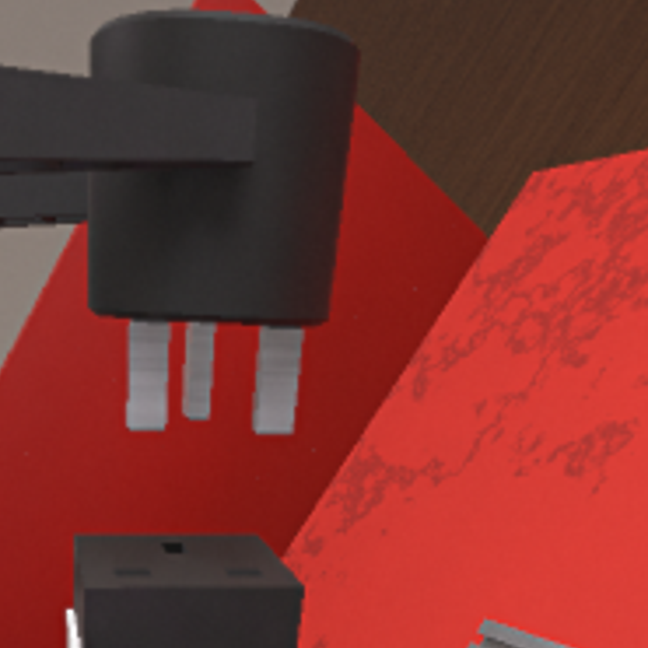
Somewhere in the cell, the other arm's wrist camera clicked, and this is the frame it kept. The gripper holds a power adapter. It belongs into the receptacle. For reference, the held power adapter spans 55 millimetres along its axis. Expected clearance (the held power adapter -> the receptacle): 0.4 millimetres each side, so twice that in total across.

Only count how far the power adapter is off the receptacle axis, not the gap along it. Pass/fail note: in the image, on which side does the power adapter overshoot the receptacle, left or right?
Right
